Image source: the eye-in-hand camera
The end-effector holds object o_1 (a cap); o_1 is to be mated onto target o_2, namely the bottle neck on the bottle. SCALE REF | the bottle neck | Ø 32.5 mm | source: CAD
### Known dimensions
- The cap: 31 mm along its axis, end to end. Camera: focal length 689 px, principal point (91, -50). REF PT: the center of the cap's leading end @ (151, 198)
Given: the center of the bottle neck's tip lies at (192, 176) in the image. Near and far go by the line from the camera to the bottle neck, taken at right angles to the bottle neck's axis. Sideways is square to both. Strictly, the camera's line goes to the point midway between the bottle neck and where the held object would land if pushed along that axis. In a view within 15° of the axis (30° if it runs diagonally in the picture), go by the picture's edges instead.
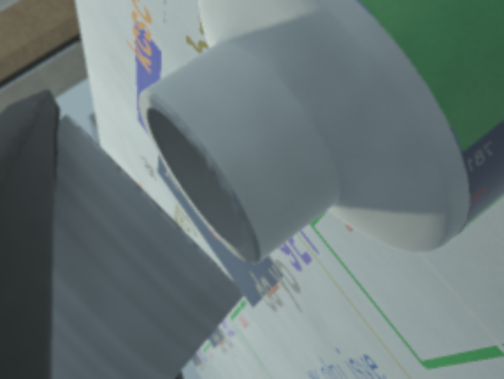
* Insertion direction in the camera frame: [0.84, -0.48, 0.26]
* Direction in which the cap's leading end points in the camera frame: [0.70, -0.69, 0.18]
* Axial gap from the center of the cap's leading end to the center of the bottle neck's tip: 8.5 mm
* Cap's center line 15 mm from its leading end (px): (85, 272)

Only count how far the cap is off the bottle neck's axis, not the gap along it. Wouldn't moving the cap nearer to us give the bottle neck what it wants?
No

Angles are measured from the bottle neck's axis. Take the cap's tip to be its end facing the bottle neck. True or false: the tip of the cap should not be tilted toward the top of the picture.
True

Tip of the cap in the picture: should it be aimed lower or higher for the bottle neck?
lower

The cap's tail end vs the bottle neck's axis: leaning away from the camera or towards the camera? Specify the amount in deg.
Away, 9 degrees

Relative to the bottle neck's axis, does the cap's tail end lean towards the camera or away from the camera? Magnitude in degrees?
Away, 9 degrees

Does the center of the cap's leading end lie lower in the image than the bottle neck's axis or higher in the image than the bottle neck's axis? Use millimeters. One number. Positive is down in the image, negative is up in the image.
-0.8
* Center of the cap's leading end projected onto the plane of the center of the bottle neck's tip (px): (194, 168)
